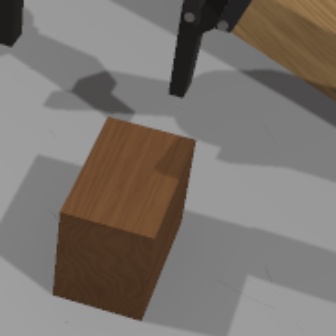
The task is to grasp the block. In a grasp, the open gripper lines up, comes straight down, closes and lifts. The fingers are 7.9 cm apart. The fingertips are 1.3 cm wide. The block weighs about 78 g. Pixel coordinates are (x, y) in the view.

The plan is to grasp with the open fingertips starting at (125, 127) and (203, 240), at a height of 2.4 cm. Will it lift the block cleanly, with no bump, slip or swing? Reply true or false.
false
